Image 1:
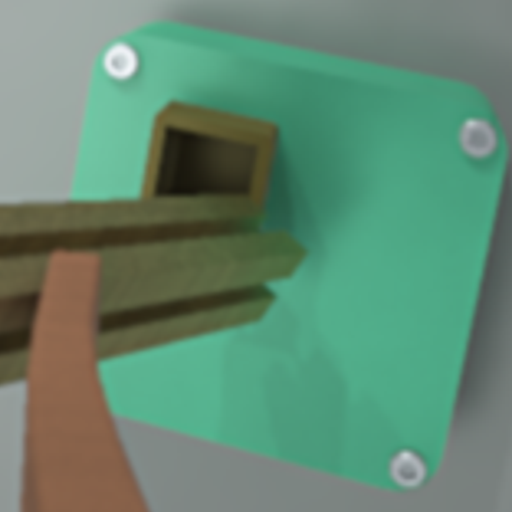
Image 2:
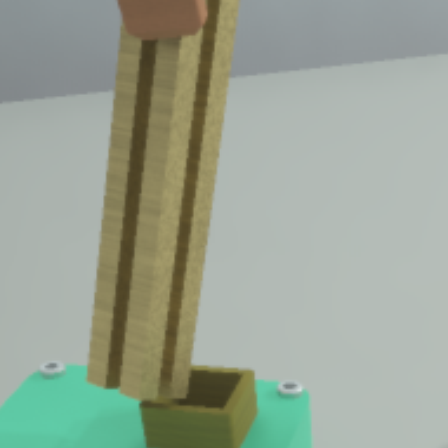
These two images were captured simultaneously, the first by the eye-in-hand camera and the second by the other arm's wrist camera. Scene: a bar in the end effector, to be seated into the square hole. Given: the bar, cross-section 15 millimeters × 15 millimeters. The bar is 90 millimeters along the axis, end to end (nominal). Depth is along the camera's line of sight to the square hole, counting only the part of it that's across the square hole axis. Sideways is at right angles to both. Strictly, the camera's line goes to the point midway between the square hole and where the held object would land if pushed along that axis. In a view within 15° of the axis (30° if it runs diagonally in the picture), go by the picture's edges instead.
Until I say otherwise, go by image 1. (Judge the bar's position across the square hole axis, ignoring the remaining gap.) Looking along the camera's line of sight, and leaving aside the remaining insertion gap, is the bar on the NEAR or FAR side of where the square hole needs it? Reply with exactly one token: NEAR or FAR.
FAR

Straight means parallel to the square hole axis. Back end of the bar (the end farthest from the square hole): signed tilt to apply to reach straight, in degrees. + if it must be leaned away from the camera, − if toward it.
2°

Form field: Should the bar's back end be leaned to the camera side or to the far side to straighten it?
The back end should be leaned 2° to the far side.

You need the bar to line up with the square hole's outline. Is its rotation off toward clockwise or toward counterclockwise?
It's off toward clockwise.

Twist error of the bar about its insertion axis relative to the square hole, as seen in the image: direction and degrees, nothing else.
clockwise 23°

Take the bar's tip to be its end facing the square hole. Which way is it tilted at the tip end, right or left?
right

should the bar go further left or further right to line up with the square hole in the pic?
further left

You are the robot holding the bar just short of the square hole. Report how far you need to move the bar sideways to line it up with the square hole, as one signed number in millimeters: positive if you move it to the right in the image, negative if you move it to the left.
-13.6 mm
